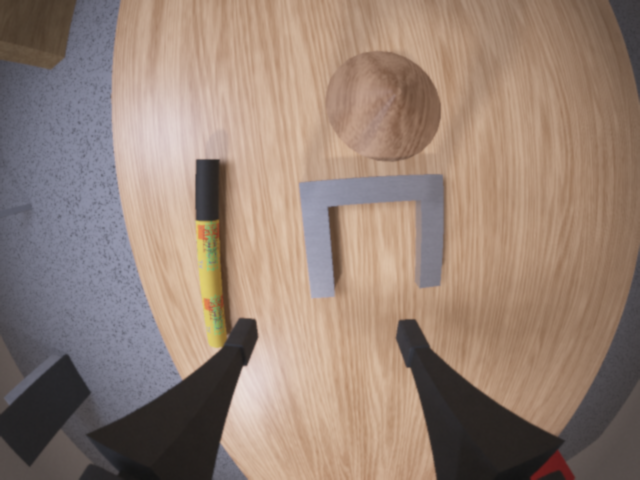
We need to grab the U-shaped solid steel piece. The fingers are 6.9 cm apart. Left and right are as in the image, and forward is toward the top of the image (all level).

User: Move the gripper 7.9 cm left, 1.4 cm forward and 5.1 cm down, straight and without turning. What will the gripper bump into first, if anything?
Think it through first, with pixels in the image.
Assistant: Path of the gripper's tip: (327, 331) to (212, 264)
Height above the table: 6.2 cm to 1.1 cm
Nothing is in the way.
Answer: Nothing

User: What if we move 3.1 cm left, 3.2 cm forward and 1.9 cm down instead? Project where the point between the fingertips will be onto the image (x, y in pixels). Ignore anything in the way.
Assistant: (267, 255)

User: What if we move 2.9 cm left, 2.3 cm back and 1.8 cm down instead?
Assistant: (277, 344)
